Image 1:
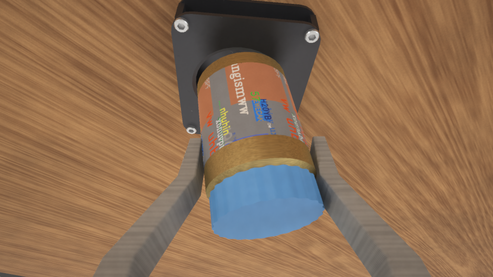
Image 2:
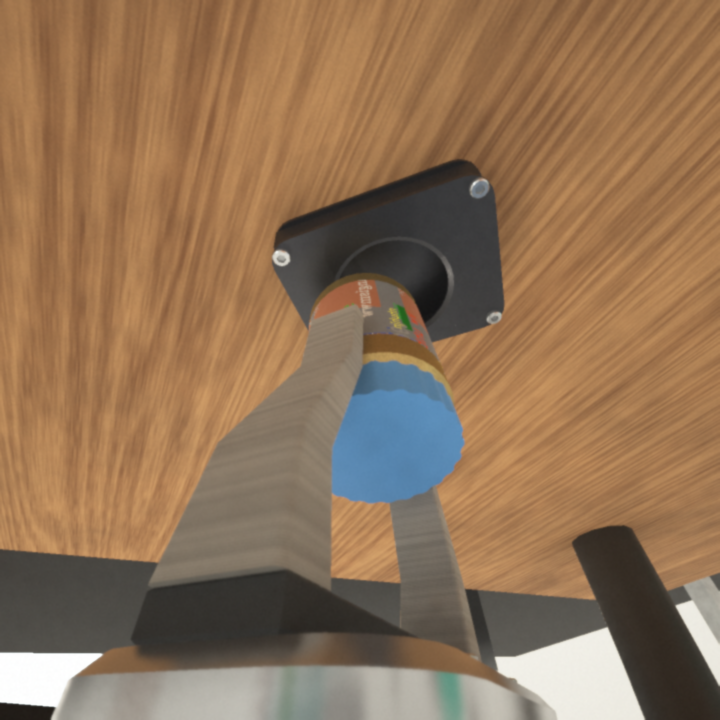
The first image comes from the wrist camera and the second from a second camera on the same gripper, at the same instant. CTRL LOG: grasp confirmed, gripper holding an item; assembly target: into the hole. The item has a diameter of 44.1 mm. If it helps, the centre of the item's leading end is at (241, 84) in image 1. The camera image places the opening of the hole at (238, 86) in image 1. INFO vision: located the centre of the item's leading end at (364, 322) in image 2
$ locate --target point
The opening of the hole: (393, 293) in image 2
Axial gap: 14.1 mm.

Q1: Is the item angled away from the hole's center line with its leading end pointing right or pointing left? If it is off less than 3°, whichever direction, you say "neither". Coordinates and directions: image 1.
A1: left

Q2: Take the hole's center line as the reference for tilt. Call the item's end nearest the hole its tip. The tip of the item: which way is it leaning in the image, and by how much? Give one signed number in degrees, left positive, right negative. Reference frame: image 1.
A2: 9.6°

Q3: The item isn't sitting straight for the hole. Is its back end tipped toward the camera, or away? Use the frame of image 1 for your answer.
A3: Away

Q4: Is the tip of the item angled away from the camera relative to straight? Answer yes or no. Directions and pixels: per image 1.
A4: no

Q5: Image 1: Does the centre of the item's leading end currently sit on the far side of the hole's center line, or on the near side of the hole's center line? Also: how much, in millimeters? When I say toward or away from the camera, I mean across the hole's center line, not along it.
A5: near side, 14.1 mm

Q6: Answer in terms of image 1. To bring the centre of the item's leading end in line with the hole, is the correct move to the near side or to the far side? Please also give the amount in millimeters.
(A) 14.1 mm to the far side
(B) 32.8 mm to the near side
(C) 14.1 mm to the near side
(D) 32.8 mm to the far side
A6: A
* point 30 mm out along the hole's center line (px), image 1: (236, 126)
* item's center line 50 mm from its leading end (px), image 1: (258, 171)
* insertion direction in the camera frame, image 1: [0.01, -0.79, 0.62]
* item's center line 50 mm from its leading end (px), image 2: (376, 401)
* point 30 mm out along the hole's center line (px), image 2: (404, 339)
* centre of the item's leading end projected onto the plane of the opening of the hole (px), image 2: (361, 302)
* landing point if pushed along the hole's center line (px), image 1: (241, 66)

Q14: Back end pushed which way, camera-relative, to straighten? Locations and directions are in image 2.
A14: Away from the camera.

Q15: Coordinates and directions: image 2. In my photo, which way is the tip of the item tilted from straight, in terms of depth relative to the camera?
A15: Away from the camera

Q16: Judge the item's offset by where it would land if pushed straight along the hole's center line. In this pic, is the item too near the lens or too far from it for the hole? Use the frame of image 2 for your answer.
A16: Too far
